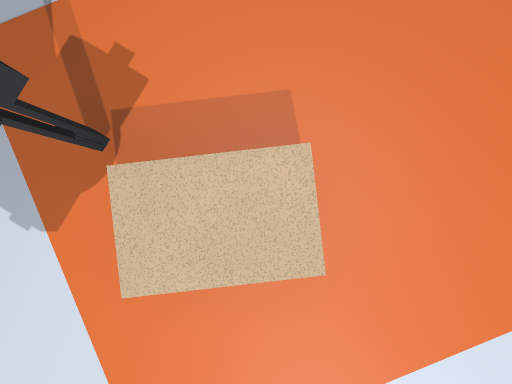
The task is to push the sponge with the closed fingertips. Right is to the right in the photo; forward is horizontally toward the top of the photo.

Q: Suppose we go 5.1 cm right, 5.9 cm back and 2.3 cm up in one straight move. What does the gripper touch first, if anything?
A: The sponge
